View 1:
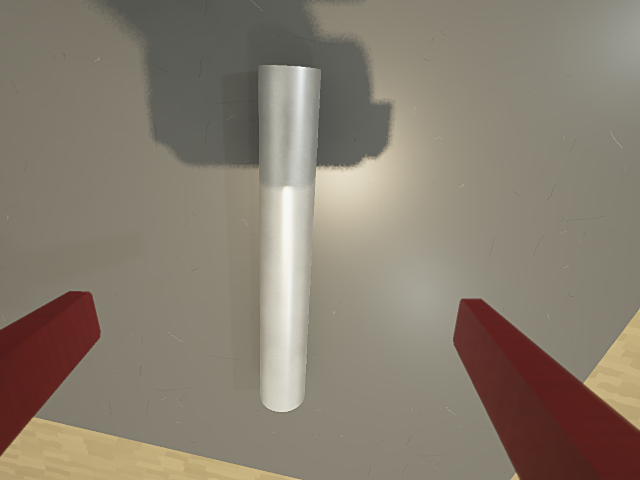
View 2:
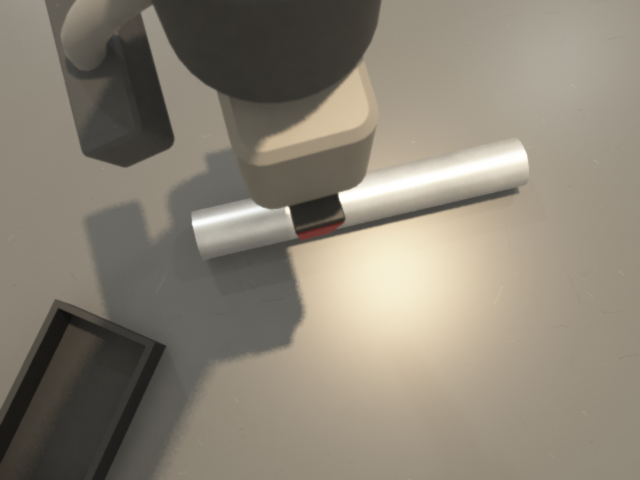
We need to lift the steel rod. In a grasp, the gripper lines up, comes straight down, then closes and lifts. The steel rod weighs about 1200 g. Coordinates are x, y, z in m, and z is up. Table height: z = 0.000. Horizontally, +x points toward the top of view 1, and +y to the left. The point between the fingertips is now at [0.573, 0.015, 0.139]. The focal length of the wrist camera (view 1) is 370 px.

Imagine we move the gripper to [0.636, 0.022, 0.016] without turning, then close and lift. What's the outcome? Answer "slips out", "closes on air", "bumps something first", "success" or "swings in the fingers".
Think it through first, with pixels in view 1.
Open fingertips: [193, 71] and [375, 75]
Their height above the table: 0.016 m
Way in: clear.
The fingers overlap it by 0.015 m from their tips.
Width at the pads: 0.031 m
Once gripped, the pads press on it about 5° from head-on.
Weight: about 1200 g
Center of mass: [285, 259], 0.102 m horizontally from the middle of where it's gripped
That's more twist than the pads can resist.
Answer: swings in the fingers
